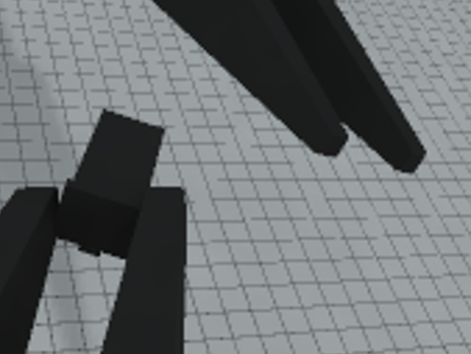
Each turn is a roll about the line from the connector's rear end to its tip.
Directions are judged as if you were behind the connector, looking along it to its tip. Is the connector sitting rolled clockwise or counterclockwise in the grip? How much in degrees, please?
clockwise, 20 degrees

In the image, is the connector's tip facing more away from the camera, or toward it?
away

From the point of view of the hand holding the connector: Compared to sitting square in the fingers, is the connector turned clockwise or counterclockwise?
clockwise
